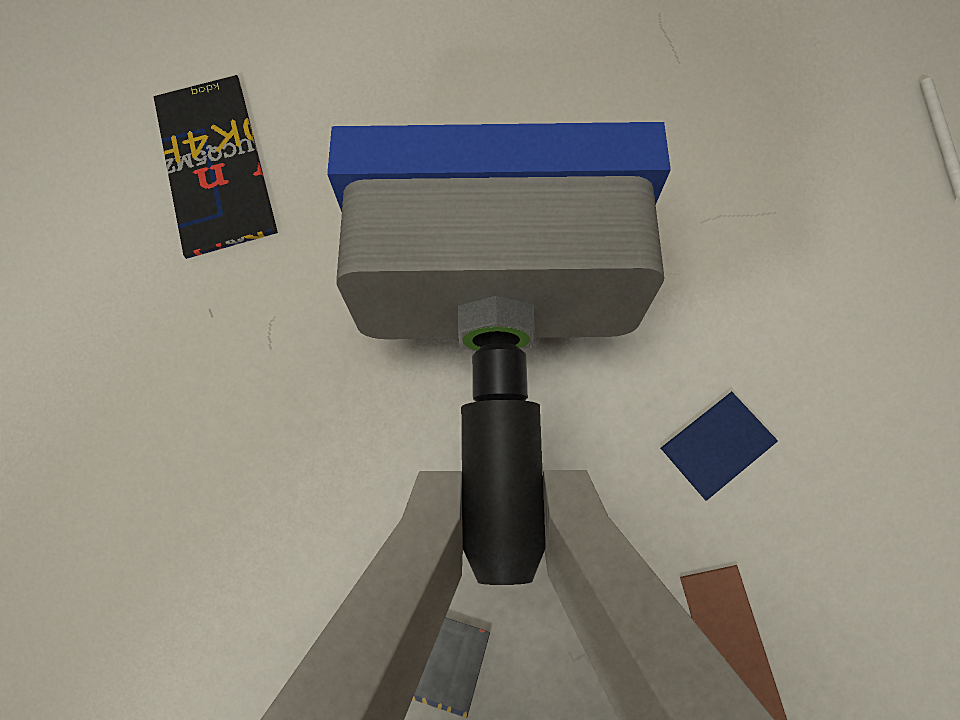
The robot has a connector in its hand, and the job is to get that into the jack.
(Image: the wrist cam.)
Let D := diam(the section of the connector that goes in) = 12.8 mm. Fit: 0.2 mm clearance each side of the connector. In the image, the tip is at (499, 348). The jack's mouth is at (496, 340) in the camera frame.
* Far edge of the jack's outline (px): (496, 349)
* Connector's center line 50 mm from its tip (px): (504, 570)
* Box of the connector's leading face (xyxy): [480, 343, 517, 352]
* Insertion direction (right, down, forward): [-0.01, -0.94, 0.35]
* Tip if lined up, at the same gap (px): (496, 378)
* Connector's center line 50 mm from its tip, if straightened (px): (503, 570)
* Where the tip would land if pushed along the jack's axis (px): (498, 306)

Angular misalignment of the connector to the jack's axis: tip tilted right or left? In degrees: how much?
0°

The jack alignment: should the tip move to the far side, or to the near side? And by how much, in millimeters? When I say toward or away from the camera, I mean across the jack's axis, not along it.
Far side, 21.9 mm

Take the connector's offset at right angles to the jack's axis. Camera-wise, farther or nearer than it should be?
Nearer

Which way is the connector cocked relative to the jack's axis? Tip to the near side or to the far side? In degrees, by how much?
Near side, 7°

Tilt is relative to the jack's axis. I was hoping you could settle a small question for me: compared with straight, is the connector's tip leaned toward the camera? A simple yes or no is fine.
Yes
